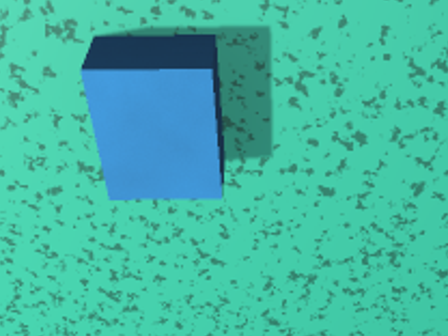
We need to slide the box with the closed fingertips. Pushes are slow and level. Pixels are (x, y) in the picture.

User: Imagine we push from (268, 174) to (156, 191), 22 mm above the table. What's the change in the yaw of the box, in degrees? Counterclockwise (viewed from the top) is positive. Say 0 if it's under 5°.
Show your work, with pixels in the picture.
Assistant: In the picture, it goes mostly left.
The center of mass is at (160, 120). Projected to the push's height, it's at (158, 128).
The push's line passes below the center of mass.
Pushing left, below the center of mass, turns it clockwise.
Answer: -40
